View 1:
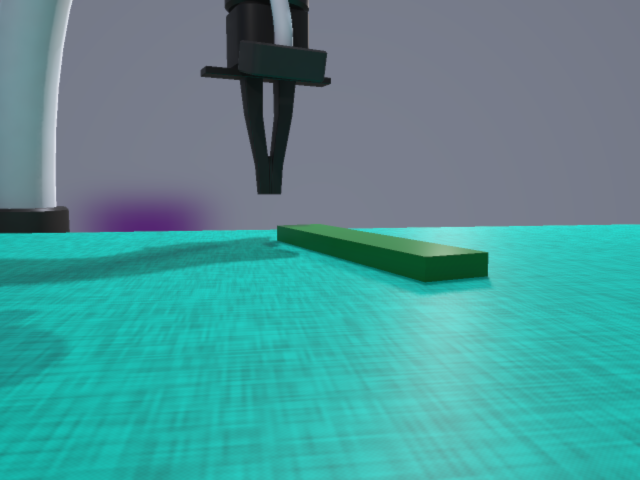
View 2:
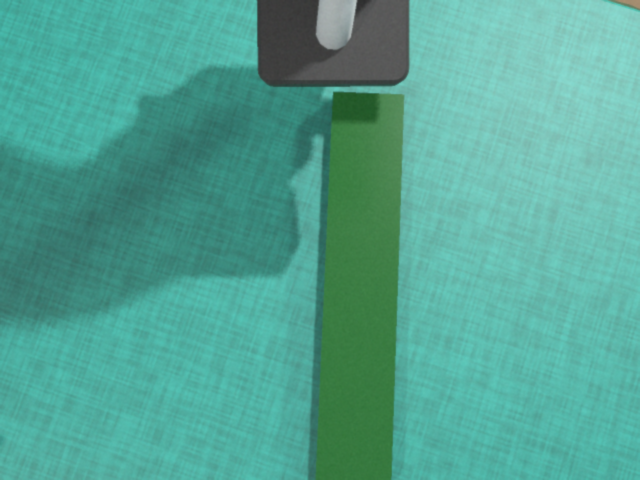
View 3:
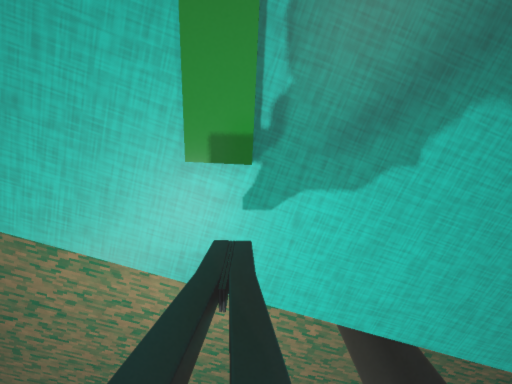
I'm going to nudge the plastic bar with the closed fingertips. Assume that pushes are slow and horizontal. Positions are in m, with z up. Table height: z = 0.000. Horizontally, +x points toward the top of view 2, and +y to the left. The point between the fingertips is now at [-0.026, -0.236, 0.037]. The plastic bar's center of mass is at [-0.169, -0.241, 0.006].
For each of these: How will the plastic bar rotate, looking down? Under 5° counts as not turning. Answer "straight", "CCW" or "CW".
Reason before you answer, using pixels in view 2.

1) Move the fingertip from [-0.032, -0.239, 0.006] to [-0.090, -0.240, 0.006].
Center of mass: [360, 283]
Path: [357, 36] to [359, 139]
Looking along the push, its line passes 0.001 m left of the center of mass.
That leaves almost no lever to turn it.
Answer: straight
